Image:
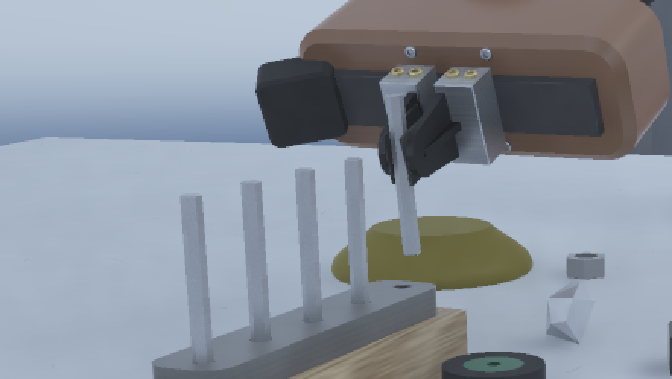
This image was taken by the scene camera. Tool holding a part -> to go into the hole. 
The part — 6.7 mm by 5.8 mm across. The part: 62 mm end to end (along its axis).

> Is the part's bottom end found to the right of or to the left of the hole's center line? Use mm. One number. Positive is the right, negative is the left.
4.1
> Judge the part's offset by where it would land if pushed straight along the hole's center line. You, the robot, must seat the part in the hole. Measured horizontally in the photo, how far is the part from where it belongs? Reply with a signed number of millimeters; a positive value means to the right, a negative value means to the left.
+4.1 mm
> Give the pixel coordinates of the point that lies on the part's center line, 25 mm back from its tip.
x=405, y=191
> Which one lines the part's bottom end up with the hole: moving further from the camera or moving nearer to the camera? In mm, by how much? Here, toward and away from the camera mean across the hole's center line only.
Unclear from this view: somewhere between 3.0 mm nearer and 10.0 mm further. I'd look again from closer, or from another side.
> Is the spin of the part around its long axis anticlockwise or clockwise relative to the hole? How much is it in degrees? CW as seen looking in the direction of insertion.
Unclear from this view: probably between 26.0° clockwise and 15.0° anticlockwise. A closer look or another angle would help.
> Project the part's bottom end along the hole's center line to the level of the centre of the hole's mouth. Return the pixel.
x=413, y=287
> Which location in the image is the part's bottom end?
x=412, y=254
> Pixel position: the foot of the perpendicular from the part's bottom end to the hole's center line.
x=401, y=253
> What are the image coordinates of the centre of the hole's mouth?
x=403, y=286
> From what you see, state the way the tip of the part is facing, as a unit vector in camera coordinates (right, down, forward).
[0.06, 0.96, 0.27]
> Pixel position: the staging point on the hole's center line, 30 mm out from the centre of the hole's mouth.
x=399, y=210
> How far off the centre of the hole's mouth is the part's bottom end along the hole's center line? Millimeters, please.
13.1 mm
